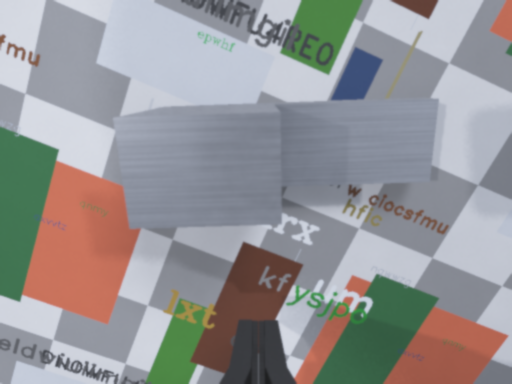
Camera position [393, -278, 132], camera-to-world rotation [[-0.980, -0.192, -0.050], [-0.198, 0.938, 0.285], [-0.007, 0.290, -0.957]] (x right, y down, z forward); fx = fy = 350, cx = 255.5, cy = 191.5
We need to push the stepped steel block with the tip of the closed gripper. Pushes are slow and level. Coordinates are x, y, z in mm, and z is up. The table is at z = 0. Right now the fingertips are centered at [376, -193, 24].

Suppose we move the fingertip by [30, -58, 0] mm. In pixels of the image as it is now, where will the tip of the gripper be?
[201, 167]

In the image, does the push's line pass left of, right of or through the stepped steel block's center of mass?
Left of it

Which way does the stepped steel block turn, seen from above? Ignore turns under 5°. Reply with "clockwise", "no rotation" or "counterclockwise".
clockwise

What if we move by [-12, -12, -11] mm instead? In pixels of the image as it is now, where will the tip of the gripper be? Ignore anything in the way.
[294, 294]

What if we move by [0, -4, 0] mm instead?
[260, 323]

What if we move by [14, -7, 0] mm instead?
[224, 311]

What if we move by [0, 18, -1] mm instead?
[249, 370]

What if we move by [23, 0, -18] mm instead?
[204, 295]
